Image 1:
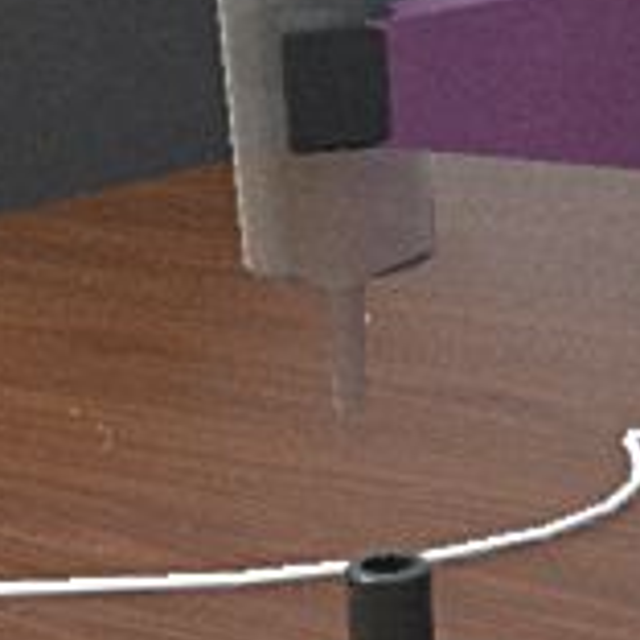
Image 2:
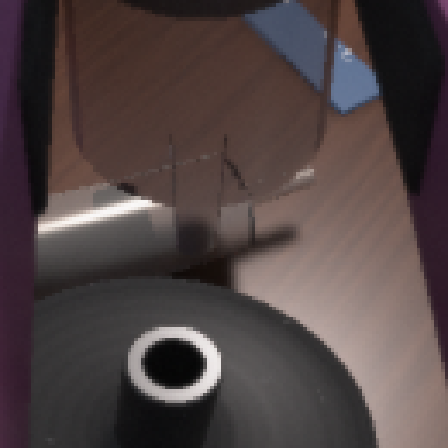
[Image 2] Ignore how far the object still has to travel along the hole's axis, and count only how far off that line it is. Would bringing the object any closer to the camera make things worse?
No

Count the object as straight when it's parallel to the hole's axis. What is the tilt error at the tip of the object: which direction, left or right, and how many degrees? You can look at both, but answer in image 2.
Right, 5°

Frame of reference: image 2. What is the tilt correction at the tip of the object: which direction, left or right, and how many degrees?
Left, 5°

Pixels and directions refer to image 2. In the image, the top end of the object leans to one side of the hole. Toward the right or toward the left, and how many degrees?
Toward the left, 5°
